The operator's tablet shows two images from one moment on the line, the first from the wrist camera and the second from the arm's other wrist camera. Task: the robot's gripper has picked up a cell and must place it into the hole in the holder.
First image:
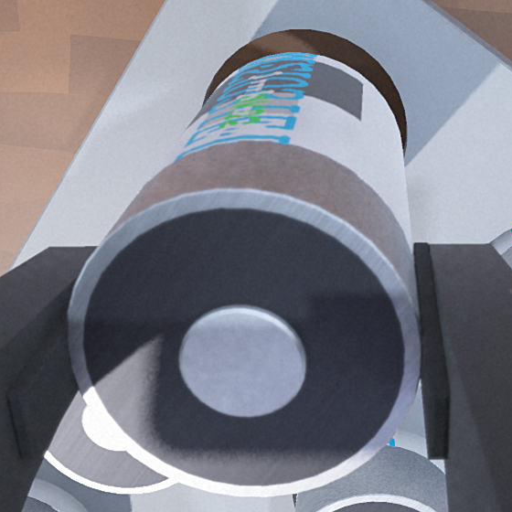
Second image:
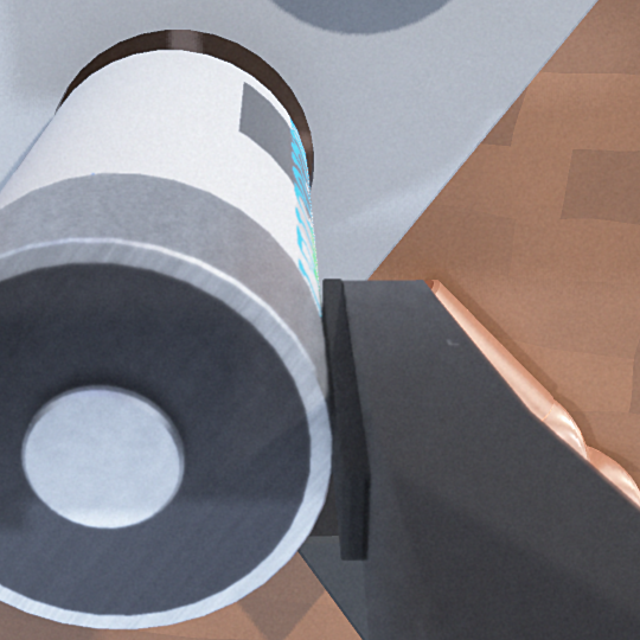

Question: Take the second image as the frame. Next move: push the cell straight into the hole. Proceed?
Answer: Yes. It's lined up and straight, so push it straight in.

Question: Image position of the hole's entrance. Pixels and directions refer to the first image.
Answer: [303, 135]

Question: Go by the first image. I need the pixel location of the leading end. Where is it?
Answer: [298, 157]

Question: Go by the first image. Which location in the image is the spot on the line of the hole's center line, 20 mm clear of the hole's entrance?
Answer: [292, 173]

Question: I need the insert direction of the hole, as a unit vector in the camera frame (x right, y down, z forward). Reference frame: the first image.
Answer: [0.03, -0.42, 0.91]

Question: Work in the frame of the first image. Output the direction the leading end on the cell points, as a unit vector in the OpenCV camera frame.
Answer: [0.03, -0.42, 0.91]

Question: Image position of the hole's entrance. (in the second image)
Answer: [180, 164]

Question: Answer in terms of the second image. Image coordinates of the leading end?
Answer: [174, 184]

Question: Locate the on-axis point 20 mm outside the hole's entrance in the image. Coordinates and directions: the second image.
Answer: [167, 216]

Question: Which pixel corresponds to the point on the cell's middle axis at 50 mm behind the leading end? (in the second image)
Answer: [123, 380]

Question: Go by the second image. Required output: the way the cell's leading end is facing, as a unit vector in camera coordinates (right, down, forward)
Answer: [0.03, -0.42, 0.91]

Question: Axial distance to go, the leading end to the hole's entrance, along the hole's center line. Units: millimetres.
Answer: 10 mm

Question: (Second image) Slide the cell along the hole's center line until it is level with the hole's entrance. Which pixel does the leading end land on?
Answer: [180, 160]

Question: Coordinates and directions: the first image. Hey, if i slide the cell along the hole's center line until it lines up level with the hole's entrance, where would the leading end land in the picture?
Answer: [303, 139]
